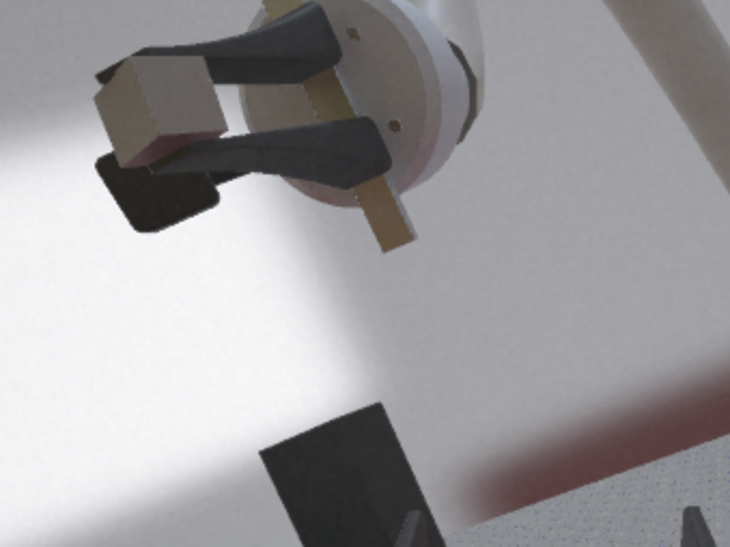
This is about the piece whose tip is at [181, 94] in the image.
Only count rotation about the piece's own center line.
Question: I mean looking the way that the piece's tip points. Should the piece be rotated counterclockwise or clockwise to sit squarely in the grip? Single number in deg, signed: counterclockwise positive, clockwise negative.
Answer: -11

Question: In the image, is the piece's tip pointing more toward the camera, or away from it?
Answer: toward

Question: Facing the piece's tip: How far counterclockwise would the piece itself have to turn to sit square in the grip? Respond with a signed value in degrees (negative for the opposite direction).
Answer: +11
